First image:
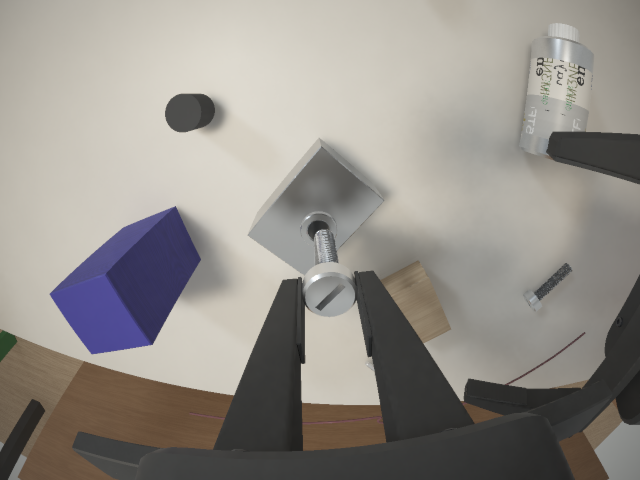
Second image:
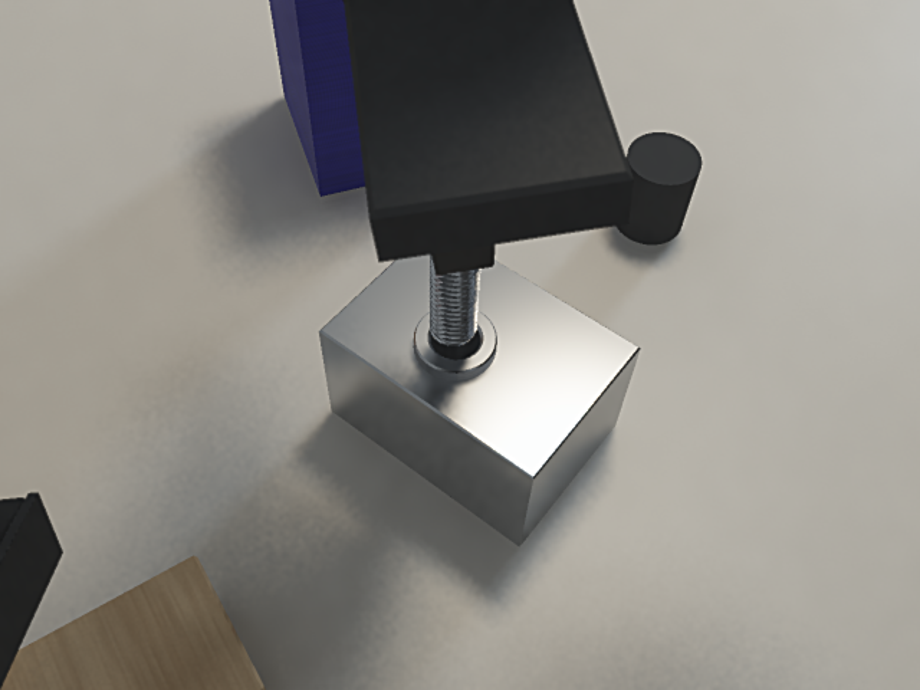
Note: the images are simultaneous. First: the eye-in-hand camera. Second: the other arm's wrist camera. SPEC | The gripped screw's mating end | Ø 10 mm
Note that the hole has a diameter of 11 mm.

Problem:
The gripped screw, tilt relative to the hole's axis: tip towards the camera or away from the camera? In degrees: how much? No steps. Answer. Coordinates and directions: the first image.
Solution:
0.0°
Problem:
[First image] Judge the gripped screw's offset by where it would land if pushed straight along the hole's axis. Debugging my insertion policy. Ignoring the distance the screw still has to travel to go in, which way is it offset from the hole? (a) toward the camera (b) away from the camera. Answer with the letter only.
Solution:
b
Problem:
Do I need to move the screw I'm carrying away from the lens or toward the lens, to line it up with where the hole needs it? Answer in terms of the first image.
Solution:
I need to move it toward the lens.
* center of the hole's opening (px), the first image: [318, 231]
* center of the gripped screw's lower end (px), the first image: [324, 238]
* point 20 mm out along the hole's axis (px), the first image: [320, 249]
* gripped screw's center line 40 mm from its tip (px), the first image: [328, 284]
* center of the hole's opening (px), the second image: [455, 337]
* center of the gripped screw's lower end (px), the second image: [452, 327]
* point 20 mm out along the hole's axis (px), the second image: [458, 279]
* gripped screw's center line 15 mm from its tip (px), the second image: [454, 283]
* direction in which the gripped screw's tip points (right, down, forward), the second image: [-0.03, 0.57, 0.82]
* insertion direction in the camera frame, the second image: [-0.03, 0.57, 0.82]
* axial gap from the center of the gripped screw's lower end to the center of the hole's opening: 6.8 mm
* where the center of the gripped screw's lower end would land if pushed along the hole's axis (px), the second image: [452, 346]
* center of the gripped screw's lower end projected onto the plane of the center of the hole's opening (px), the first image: [323, 232]
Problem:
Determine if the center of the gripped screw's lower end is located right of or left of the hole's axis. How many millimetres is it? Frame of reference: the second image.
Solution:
left, 0.7 mm
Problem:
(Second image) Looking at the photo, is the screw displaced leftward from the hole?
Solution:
Yes
